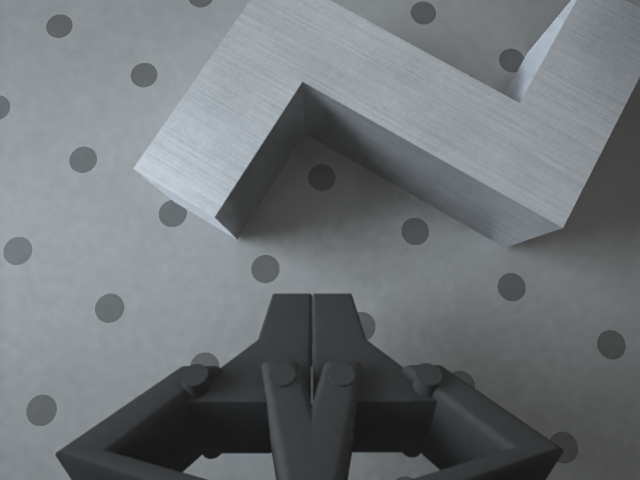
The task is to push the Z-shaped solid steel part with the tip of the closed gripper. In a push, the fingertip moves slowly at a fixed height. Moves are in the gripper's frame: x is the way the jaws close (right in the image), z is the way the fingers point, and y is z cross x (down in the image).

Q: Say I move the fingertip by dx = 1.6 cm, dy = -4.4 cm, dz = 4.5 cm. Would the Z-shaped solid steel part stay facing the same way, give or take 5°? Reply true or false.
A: false
